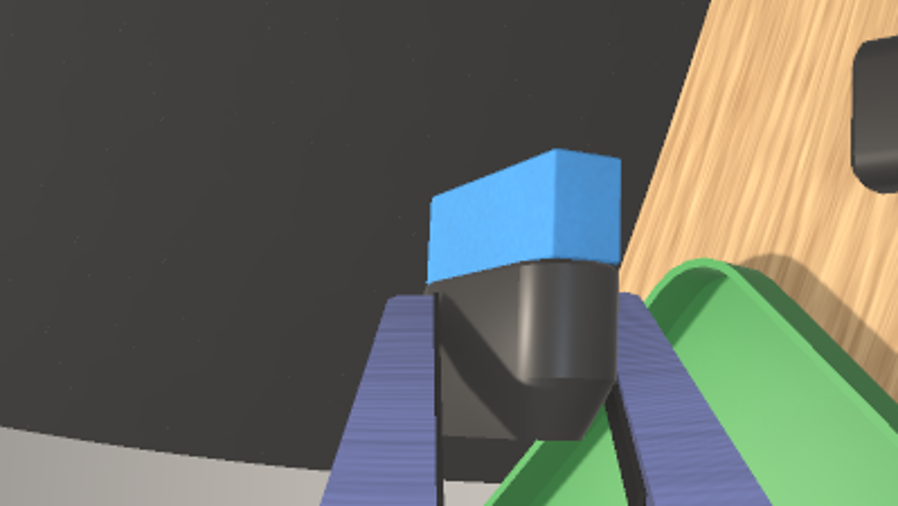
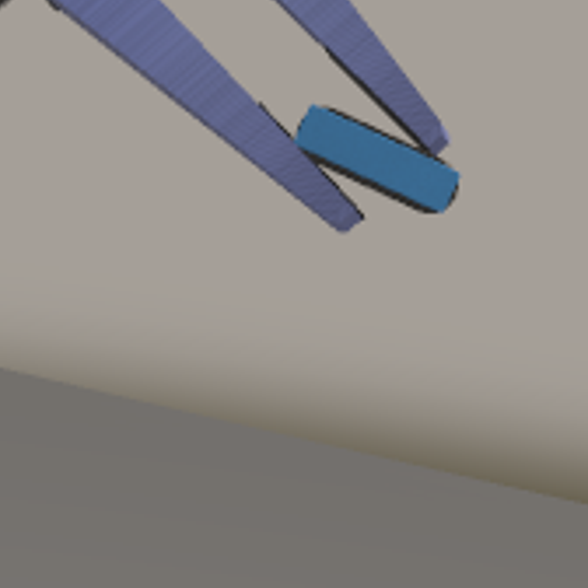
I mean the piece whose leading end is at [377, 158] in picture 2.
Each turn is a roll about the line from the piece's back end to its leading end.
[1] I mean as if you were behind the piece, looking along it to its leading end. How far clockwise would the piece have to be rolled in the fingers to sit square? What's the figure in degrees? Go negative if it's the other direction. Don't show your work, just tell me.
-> -24.2
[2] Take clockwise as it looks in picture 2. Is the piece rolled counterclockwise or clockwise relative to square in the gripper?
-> counterclockwise
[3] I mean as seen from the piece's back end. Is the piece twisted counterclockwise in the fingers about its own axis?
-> no
